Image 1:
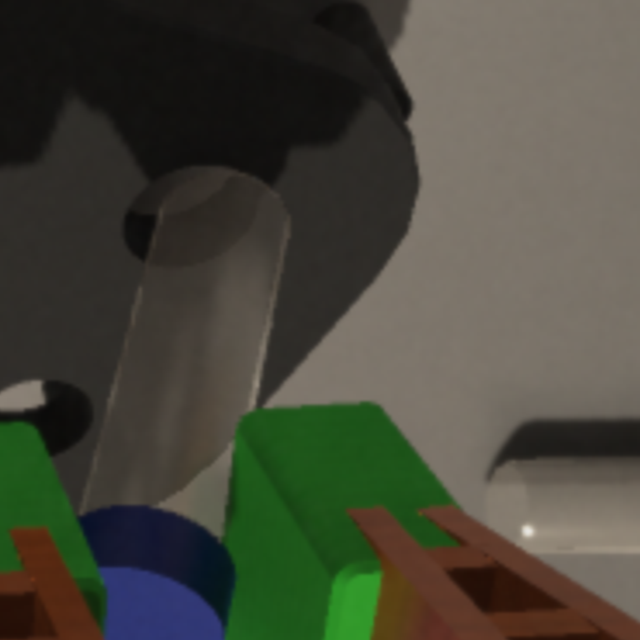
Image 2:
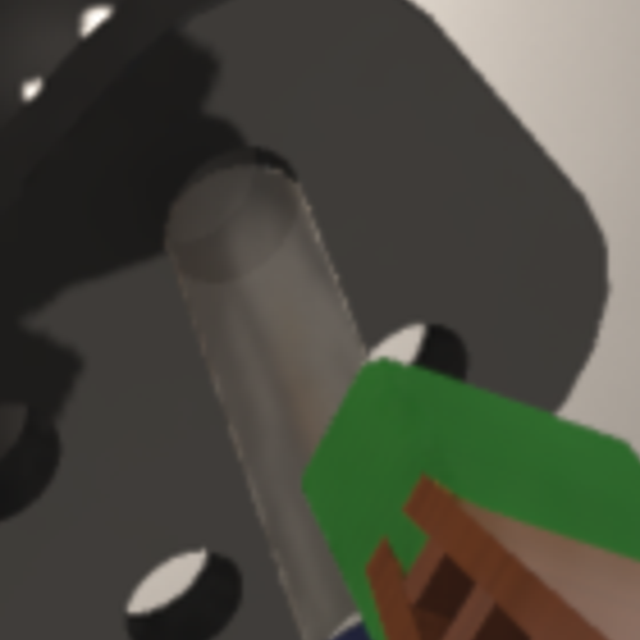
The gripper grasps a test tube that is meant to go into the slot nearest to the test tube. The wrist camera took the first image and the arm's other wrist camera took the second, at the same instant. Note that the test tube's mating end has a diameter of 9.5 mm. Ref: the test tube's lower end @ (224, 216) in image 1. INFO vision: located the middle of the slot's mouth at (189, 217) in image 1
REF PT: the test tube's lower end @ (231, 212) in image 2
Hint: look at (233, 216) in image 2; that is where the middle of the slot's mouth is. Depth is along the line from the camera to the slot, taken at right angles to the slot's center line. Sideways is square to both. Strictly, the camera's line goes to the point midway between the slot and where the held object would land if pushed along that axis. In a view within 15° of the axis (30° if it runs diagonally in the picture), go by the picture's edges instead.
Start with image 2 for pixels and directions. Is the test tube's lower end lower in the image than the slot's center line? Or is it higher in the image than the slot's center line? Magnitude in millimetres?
0.1 mm higher
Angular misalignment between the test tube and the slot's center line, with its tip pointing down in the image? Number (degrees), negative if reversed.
-20
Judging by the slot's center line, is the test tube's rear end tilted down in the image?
yes
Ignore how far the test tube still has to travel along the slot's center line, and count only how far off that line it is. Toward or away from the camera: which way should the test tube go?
Away from the camera
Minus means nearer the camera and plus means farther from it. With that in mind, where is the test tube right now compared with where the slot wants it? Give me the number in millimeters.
-3.2 mm
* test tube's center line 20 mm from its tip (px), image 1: (182, 399)
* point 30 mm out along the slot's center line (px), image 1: (289, 509)
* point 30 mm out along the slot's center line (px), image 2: (472, 435)
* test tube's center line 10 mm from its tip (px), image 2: (272, 324)
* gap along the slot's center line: 3.5 mm
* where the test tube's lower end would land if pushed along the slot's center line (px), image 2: (207, 190)
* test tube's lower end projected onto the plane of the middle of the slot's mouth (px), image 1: (214, 186)
